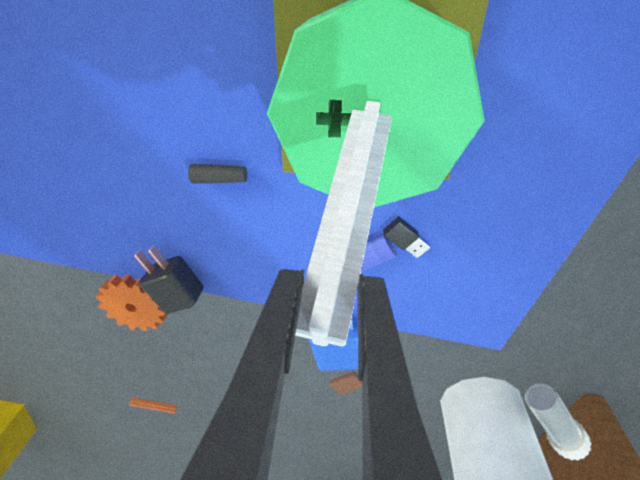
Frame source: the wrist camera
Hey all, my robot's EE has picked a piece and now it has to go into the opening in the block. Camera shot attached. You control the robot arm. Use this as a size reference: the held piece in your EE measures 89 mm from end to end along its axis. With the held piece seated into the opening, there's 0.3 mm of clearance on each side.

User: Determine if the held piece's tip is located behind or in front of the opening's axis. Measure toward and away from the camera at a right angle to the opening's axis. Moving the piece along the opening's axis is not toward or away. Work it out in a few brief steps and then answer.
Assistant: Tip at (372, 115), opening at (334, 119)
Gap along the axis ≈ 7.6 mm
Pushed straight in, it lands at (371, 110)
Its miss has a component of 10.8 px toward the viewer
Scale that way ≈ 2.42 px/mm
Offset = 10.8 / 2.42 = 4.5 mm
Answer: in front
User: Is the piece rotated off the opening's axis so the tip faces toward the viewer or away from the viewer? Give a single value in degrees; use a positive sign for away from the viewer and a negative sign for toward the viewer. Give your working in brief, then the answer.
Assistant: If it were straight, the piece would be seen about 17° from end-on
It's seen about 43° from end-on
Its rear end leans 43 - 17 = 26° away from the viewer, so its tip points toward the viewer
Answer: -26
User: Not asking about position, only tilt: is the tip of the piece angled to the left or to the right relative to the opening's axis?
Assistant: right
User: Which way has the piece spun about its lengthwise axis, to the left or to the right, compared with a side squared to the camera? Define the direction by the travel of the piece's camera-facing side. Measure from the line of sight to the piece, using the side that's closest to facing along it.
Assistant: left
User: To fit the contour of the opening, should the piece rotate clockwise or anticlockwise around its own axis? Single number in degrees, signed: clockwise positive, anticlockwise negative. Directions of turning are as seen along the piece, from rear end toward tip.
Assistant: -2
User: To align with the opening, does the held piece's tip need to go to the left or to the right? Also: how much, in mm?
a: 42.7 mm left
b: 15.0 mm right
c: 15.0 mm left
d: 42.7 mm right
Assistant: c
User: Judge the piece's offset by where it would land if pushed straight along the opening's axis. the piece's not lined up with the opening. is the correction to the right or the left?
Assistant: to the left
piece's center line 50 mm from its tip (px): (346, 221)
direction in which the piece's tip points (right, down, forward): [0.24, -0.84, 0.48]
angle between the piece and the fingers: 29°
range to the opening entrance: 16.2 cm
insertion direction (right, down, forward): [0.09, -0.56, 0.83]
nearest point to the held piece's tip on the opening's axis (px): (333, 125)
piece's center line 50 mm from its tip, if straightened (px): (375, 169)
